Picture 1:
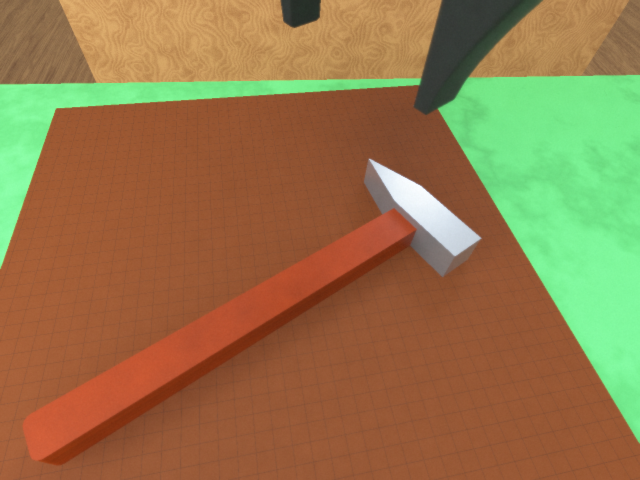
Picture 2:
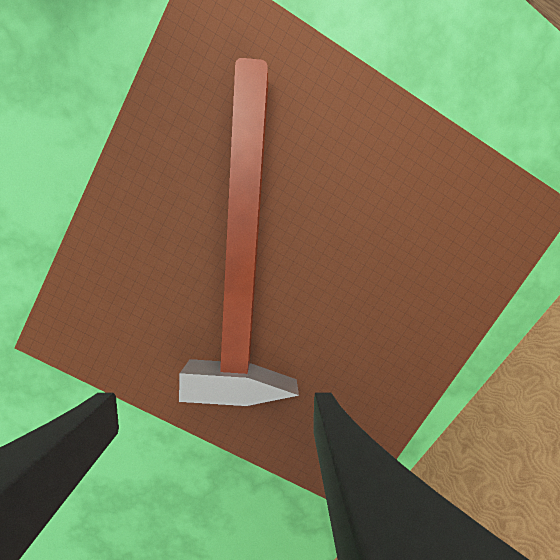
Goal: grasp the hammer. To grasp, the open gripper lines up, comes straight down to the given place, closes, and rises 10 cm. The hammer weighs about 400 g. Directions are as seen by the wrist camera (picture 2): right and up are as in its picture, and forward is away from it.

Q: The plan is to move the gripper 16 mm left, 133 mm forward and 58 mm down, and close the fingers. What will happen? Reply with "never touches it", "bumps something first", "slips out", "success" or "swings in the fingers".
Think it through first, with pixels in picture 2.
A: Open fingertips: (196, 401) and (274, 401)
Their height above the table: 14 mm
Way in: a finger hits the hammer at (191, 401).
Answer: bumps something first
